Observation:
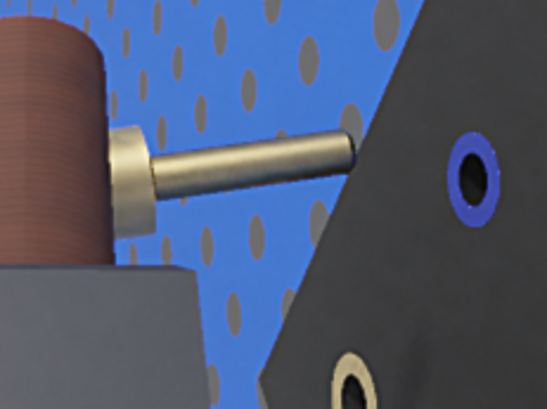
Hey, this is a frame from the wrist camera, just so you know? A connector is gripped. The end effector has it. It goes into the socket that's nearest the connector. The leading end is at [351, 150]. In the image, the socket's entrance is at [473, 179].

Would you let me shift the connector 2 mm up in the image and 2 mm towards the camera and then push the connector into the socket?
Not yet. That move goes the wrong way. Swing the connector's back end 8.6° up in the image and 9.3° towards the camera, pivoting on its leading end. Shift the connector 2 mm down in the image and 2 mm towards the camera. Then guide it straight in.
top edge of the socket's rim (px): [472, 152]
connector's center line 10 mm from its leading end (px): [237, 166]
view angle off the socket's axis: 59.1°
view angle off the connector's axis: 73.6°
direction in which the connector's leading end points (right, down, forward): [0.99, -0.14, 0.05]
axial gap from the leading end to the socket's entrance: 10 mm
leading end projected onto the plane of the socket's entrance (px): [461, 151]
